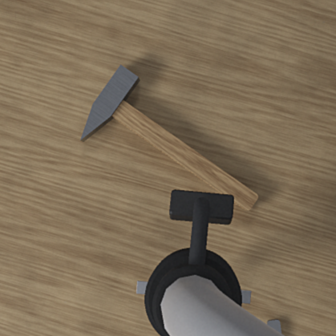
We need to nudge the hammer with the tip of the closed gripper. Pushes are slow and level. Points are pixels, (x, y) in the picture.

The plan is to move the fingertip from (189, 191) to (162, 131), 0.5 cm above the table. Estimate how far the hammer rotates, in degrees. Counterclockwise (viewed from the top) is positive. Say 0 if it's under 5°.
21
